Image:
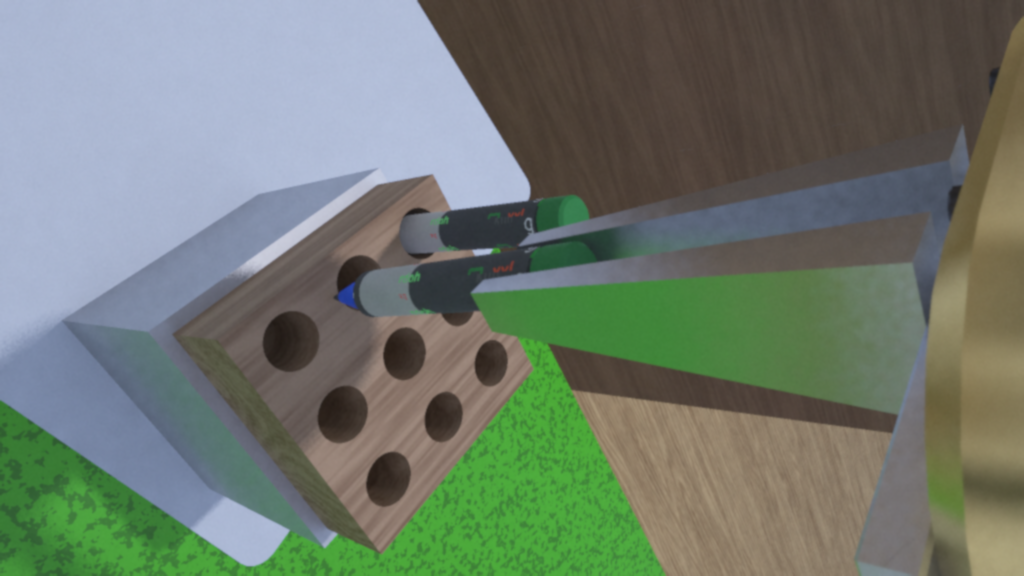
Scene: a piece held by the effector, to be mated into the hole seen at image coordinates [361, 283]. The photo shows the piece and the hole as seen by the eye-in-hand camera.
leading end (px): (335, 297)
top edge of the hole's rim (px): (361, 255)
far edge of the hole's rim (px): (384, 283)
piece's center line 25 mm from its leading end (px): (379, 293)
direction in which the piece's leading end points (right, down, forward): [-0.71, 0.06, 0.70]
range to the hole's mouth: 22.8 cm
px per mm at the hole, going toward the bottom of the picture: 3.0
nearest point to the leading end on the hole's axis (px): (361, 283)
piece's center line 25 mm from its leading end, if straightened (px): (380, 298)
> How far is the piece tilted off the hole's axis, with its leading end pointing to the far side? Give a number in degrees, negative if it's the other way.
0.5
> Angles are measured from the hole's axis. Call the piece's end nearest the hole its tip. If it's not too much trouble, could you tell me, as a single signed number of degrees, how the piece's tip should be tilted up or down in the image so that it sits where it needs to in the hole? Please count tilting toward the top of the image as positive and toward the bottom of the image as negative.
+3.5°
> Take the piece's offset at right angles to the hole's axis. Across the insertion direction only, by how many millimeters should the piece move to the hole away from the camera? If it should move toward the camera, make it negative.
+10 mm
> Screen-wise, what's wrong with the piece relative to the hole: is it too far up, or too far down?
It's too far down on the screen.
